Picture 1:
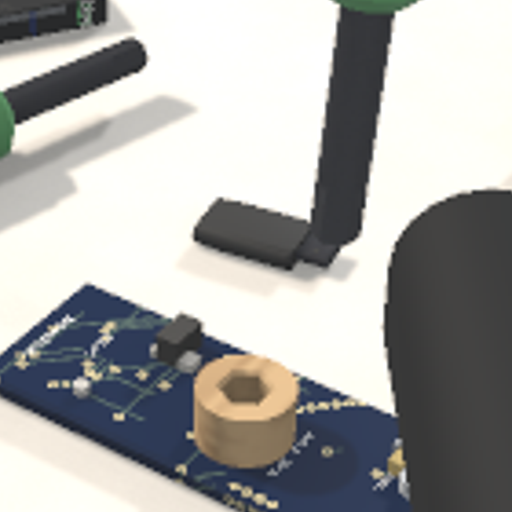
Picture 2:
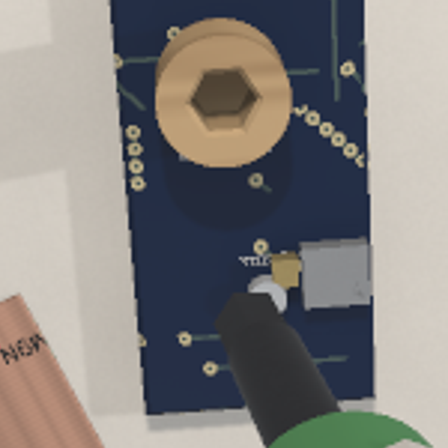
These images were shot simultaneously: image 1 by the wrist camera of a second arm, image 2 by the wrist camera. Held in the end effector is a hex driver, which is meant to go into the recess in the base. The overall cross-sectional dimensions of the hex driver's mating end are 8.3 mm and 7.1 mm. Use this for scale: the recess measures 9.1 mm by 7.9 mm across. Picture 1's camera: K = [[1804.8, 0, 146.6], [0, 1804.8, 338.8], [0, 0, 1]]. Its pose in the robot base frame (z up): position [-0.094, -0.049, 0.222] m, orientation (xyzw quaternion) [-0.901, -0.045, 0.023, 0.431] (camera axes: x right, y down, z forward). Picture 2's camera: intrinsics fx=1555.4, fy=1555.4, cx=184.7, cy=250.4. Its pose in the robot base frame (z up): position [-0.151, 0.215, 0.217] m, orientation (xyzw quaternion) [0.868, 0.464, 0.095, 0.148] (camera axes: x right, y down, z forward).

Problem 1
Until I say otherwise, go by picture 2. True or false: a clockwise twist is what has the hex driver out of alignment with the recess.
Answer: True
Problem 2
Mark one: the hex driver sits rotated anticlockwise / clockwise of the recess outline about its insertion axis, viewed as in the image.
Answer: clockwise
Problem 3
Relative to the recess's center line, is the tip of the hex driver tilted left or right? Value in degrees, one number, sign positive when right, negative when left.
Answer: -7
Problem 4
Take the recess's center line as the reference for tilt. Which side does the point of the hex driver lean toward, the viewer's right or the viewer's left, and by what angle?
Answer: The viewer's left, 7°
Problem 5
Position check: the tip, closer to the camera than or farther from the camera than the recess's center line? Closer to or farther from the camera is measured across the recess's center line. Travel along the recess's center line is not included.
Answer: Farther
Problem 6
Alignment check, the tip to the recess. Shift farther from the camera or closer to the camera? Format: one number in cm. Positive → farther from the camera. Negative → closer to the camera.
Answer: -1.5
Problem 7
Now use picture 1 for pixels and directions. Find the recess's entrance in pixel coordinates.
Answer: (246, 387)
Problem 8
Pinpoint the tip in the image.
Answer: (334, 236)
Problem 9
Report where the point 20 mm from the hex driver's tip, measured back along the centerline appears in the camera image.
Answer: (350, 123)
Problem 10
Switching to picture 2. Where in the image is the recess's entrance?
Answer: (223, 102)
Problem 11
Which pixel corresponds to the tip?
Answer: (248, 320)
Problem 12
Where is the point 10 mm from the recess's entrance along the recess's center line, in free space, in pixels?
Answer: (227, 122)
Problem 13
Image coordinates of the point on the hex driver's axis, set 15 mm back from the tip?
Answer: (275, 374)
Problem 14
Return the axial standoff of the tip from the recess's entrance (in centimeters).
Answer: 3.9
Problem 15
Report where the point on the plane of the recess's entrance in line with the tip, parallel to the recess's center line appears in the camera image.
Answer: (229, 210)
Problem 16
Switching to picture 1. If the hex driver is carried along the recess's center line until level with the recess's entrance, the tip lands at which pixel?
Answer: (320, 420)
